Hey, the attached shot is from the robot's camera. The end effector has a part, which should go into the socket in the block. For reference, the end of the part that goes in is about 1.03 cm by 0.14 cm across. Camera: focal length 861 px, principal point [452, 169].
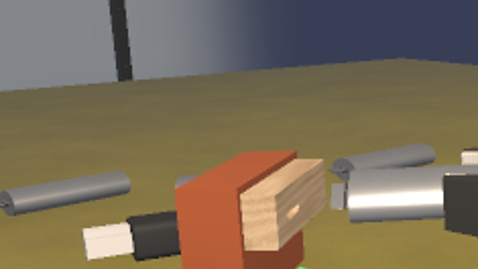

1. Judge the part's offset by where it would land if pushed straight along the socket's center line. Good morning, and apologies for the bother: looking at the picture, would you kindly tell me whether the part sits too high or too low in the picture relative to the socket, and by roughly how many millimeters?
Too high, by 4 mm
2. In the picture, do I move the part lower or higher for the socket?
Move it lower in the picture.
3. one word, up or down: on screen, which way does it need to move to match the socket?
down
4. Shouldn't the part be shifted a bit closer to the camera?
Yes
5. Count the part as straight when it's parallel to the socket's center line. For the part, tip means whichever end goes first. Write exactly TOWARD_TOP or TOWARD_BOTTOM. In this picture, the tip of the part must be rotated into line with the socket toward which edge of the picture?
TOWARD_TOP
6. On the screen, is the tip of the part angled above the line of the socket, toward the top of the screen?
No
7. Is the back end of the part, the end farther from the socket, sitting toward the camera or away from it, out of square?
Away from it
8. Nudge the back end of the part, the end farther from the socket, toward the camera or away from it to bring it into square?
Toward the camera
